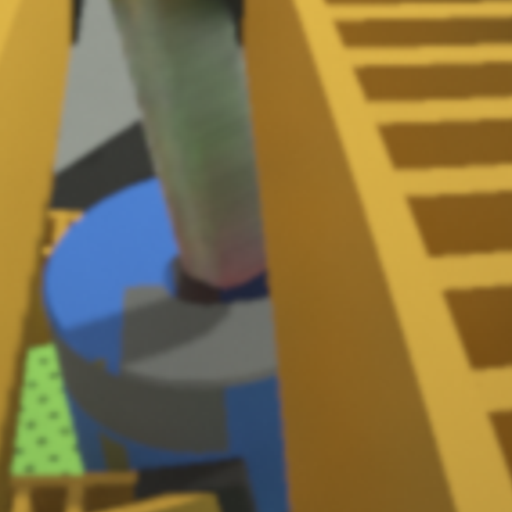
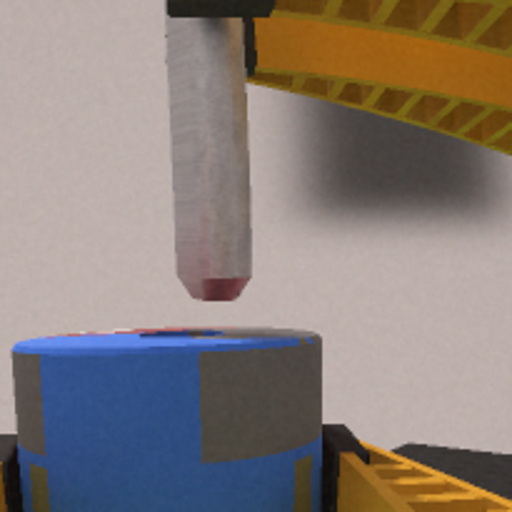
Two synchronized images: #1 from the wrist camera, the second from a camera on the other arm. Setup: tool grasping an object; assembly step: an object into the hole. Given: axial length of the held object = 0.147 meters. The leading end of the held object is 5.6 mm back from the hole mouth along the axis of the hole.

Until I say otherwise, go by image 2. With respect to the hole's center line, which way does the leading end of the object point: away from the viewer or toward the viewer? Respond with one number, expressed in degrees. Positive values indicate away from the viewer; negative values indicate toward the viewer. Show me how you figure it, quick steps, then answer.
If it were straight, the object would be seen about 90° from end-on
It's seen about 83° from end-on
Its back end leans 90 - 83 = 7° toward the viewer, so its leading end points away from the viewer
Answer: 7
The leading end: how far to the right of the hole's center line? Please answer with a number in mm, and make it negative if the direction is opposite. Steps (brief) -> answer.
Leading end at (214, 298), hole at (181, 333)
Gap along the axis ≈ 5.6 mm
Pushed straight in, it lands at (215, 332)
Its miss has a component of 33.9 px to the right
Scale that way ≈ 6.1 px/mm
Offset = 33.9 / 6.1 = 5.6 mm
Answer: 5.6
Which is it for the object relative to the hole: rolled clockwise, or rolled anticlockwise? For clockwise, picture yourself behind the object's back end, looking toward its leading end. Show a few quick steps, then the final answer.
Across its leading end, its midline runs from (198, 299) to (229, 296)
Matched to the hole, that would run from (196, 298) to (231, 297)
So it's rolled about 27° anticlockwise
Answer: anticlockwise
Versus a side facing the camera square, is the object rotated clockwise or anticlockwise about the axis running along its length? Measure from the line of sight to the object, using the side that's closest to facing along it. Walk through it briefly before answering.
Across its leading end, its midline runs from (198, 299) to (229, 296)
Square to the camera, that would run from (196, 298) to (231, 298)
So it's rolled about 31° anticlockwise
Answer: anticlockwise
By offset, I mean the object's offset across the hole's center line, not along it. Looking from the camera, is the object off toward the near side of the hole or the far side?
Far side
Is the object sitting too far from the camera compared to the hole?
Yes
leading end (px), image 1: (239, 267)
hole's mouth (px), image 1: (228, 271)
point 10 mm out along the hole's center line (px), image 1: (224, 219)
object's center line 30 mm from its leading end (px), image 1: (196, 88)
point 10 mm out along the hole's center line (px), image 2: (179, 272)
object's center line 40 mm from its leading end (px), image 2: (204, 56)
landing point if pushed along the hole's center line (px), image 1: (241, 296)
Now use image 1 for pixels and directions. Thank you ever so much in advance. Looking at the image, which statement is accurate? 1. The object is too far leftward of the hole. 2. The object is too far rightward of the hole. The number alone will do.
2
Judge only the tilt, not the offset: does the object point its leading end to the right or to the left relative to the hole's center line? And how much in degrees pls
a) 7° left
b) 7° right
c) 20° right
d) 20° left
b
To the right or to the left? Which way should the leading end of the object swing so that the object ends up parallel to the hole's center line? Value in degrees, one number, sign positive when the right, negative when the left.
-7
